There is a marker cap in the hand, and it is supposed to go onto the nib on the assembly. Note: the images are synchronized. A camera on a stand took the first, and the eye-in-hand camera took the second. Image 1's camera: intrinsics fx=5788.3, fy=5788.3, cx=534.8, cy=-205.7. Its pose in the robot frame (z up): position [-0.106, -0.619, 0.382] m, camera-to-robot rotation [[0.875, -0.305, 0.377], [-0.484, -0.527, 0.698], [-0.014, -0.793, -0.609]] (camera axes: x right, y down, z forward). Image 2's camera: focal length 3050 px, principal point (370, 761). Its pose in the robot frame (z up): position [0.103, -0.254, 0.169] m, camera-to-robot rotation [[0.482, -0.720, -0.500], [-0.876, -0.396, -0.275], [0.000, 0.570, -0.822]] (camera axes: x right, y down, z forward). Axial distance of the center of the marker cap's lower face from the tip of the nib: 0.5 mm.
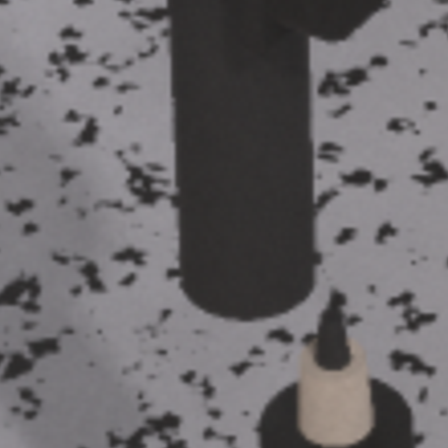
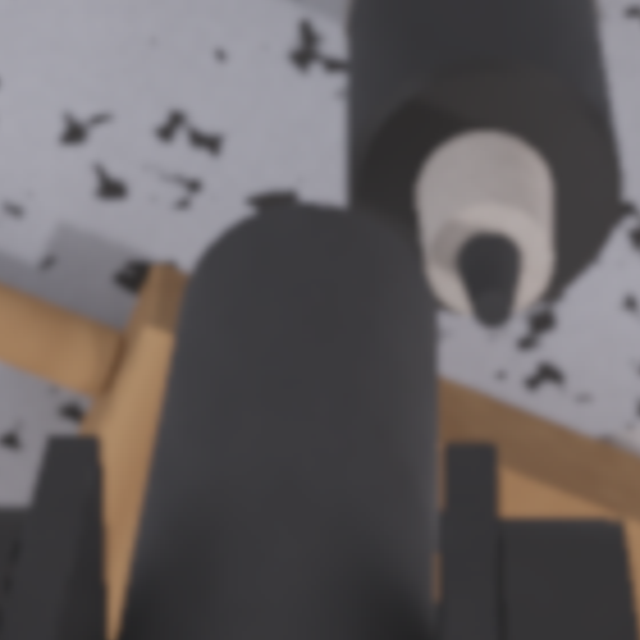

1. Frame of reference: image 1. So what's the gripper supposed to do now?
Tilt the marker cap's rear end 4° toward the viewer, pivoting on its leading end. Move the marker cap 6.9 mm to the right and 4.5 mm toward the viewer. Then guide it straight on.
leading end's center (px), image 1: (248, 280)
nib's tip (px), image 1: (330, 315)
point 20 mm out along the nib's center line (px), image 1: (322, 138)
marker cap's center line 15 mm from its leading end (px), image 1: (243, 141)
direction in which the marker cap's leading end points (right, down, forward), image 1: [0.00, 0.83, 0.56]
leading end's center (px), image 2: (309, 322)
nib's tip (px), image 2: (493, 309)
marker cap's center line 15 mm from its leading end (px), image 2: (294, 469)
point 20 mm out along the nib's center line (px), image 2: (509, 536)
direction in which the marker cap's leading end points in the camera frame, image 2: [0.02, -0.52, 0.85]
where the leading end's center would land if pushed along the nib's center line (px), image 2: (309, 317)
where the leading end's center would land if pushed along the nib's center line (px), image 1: (248, 284)

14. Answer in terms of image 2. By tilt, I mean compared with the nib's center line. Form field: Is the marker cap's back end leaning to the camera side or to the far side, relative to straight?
The back end leans 3° to the camera side.

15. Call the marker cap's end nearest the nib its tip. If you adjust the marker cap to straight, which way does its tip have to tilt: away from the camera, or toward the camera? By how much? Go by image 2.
Toward the camera, 3 degrees

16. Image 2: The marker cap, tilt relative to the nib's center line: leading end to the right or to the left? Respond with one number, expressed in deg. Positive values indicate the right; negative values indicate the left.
1
